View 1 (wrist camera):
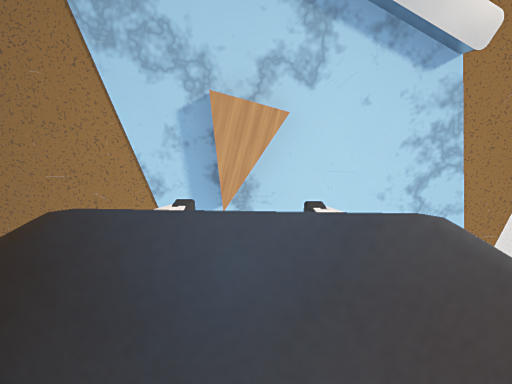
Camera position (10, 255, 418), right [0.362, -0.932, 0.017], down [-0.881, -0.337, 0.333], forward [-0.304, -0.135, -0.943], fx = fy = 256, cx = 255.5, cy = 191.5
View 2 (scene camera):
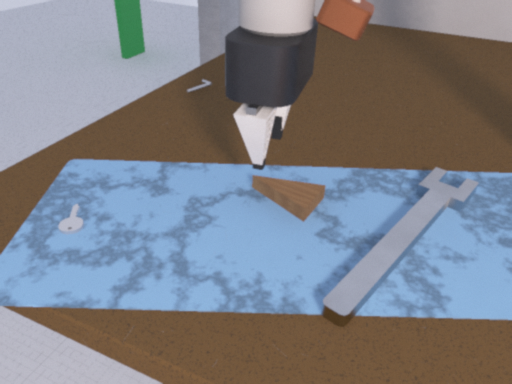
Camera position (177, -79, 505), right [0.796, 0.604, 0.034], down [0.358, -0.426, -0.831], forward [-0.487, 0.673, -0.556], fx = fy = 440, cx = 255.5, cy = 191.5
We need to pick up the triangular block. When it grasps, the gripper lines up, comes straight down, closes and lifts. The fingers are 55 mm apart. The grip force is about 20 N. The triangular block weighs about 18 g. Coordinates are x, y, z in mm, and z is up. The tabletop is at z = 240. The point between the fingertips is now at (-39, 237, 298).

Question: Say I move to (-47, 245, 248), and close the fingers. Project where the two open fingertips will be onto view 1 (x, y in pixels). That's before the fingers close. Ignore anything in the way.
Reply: (196, 186) and (274, 187)

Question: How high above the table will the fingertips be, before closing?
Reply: 8 mm

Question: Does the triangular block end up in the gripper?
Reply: Yes.

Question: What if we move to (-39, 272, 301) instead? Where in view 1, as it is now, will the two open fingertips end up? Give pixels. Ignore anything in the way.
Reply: (124, 186) and (239, 188)
